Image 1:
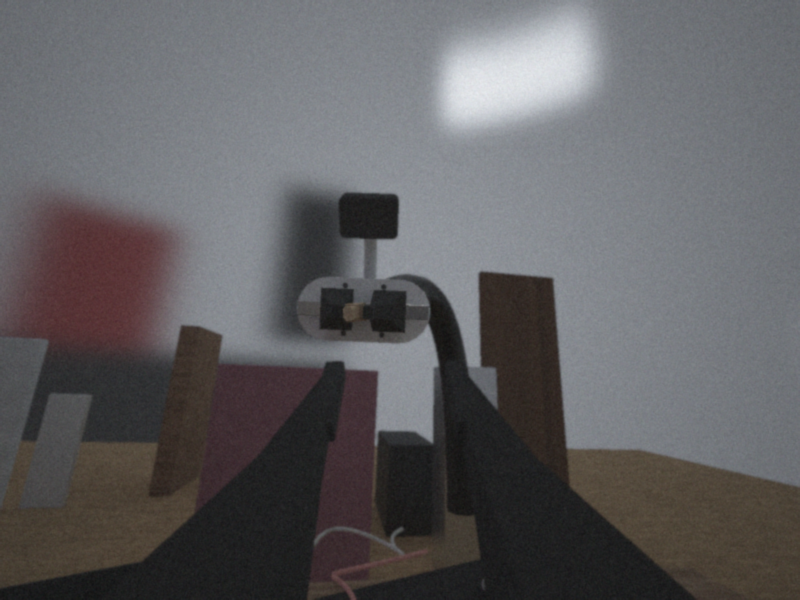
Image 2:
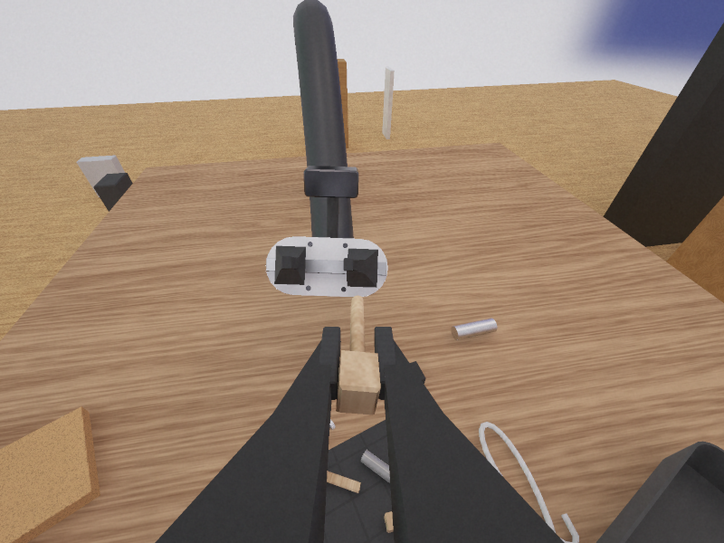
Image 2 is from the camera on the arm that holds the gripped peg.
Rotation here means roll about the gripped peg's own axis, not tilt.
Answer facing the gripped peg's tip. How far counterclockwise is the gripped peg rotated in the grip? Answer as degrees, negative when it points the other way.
7.1

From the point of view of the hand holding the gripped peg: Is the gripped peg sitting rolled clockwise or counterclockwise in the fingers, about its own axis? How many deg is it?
Clockwise, 7.1°
